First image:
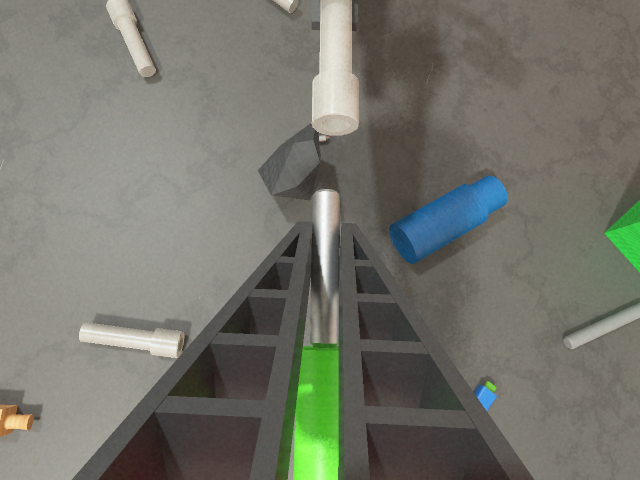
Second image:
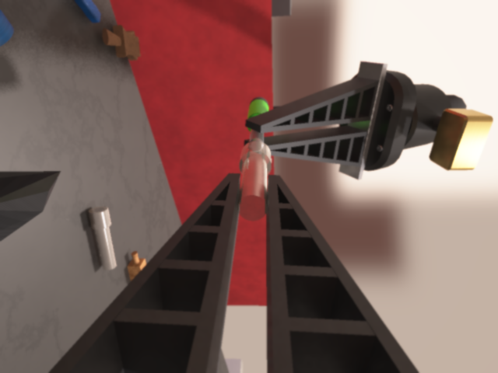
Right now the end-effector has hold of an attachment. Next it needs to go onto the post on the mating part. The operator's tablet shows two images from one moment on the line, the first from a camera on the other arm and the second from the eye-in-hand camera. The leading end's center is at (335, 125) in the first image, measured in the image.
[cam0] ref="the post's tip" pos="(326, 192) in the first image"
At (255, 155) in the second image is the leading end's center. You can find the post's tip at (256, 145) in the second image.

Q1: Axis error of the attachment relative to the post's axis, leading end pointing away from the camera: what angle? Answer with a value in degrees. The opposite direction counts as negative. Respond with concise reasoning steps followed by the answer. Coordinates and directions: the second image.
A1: Leading end at (255, 155)
50 mm back along its center line: (253, 196)
If it were straight, that would be at (253, 196)
The difference has a component of 0.0 px closer to the camera
At about 2.11 px/mm, that's 0.0 / 2.11 = 0.0 mm
Its tail end leans asin(0.0 / 50) = 0° that way
Final answer: 0
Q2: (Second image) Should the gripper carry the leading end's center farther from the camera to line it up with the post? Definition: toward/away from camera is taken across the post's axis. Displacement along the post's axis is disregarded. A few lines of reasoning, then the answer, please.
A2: The second image: leading end at (255, 155), post at (256, 145)
The first image: leading end at (335, 125), post at (326, 192)
Let g be the gap along the axis, d the offset away from the second image's camera, and s the offset to the right in the second image
s ≈ 0.2 mm
In the second image it looks 5.1 mm out along the axis: 0.32 g + 0.95 d = 5.1
In the first image it looks 23.0 mm out along the axis: 0.95 g + 0.31 s = 23.0
Solving: g = 24.1 mm, d = -2.8 mm
Final answer: yes
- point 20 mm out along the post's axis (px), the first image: (326, 136)
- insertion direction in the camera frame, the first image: [-0.01, 0.98, -0.20]
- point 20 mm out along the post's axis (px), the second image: (255, 157)
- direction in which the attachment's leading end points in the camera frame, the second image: [0.04, -0.44, 0.90]
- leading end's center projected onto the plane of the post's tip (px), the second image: (256, 141)
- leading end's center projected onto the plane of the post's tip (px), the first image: (334, 192)
